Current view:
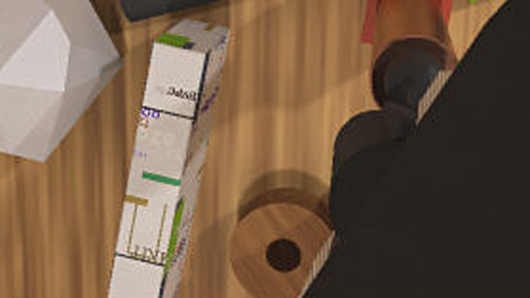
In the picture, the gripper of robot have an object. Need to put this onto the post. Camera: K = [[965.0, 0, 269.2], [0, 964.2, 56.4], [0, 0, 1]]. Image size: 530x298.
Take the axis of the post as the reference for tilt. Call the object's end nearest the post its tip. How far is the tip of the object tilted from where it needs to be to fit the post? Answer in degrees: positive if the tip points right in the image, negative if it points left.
-3°
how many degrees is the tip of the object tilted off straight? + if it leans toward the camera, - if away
-10°
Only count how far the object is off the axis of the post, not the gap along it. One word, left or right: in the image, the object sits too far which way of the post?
left
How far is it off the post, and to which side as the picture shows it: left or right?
7.3 mm to the left
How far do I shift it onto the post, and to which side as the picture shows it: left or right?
7.3 mm to the right
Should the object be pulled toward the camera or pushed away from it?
pulled
